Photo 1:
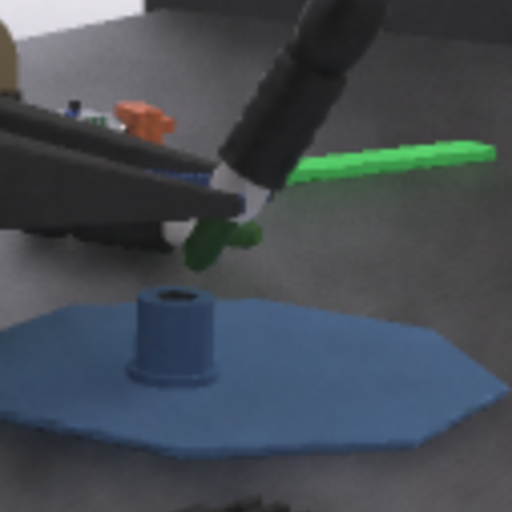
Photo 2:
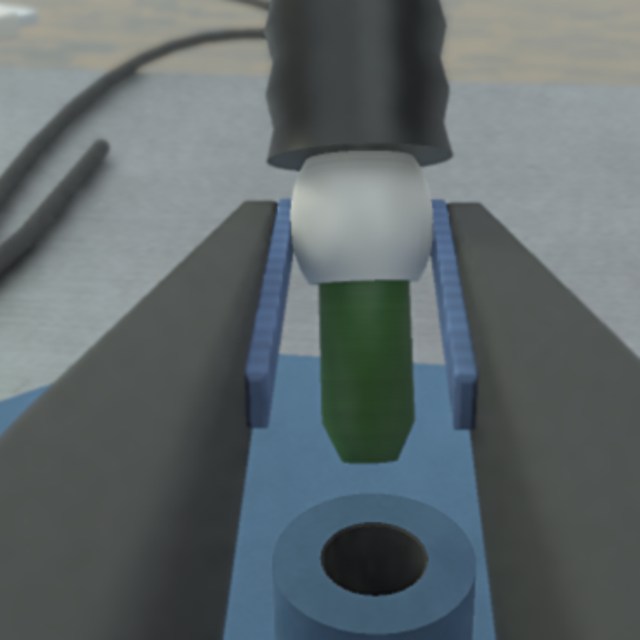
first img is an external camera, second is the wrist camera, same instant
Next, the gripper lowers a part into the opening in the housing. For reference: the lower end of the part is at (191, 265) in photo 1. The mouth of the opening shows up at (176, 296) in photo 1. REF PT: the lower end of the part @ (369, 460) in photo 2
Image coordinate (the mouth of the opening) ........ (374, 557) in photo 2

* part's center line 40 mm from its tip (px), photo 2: (356, 55)
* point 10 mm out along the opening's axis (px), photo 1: (177, 256)
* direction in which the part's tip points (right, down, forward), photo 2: [0.03, 0.98, -0.17]

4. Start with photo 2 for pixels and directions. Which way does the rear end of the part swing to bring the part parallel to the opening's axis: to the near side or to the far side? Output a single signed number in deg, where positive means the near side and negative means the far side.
+29.1

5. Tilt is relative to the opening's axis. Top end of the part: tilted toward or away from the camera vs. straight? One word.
away

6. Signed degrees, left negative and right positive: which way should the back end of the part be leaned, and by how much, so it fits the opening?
+2.6°
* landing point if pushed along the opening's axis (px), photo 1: (190, 297)

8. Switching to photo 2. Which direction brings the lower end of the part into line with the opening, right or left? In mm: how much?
right, 1 mm
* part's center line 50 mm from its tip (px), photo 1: (295, 97)
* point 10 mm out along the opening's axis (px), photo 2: (375, 468)

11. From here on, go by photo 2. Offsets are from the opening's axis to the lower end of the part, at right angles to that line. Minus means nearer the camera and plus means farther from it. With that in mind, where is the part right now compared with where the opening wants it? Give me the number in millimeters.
+4 mm

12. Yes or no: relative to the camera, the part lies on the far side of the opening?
Yes
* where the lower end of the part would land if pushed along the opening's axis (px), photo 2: (369, 531)
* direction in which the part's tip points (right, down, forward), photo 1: [-0.48, 0.77, 0.42]

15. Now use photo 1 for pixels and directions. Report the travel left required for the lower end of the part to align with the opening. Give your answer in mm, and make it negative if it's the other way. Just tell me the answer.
+4

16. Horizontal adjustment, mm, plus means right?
-4 mm
